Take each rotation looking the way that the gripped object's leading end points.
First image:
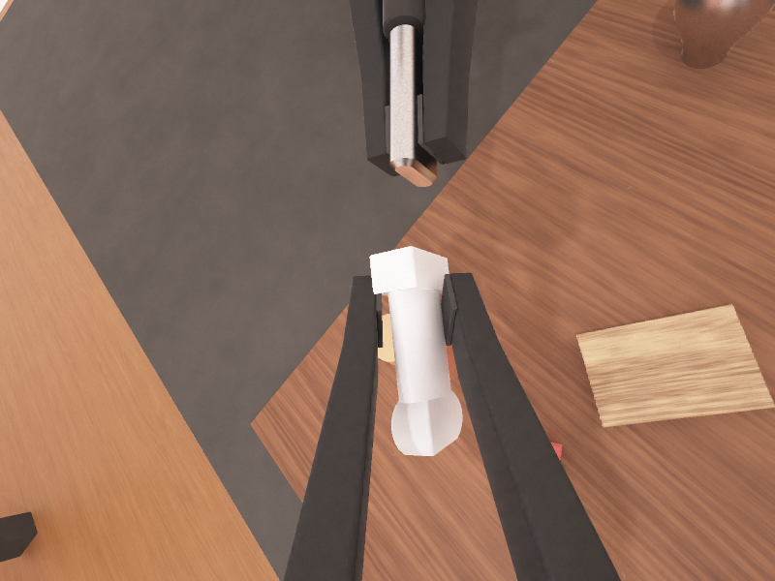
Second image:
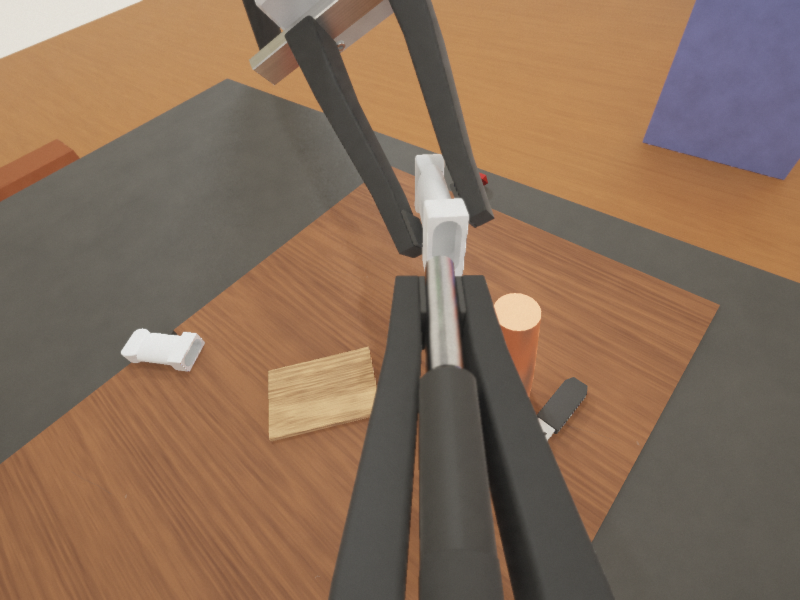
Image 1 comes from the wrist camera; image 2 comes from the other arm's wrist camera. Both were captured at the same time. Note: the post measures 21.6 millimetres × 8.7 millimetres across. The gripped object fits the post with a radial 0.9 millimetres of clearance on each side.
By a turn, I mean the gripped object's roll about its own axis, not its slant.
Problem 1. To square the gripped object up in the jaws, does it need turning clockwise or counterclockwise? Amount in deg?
Clockwise, 31°
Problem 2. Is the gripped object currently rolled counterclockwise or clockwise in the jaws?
Counterclockwise
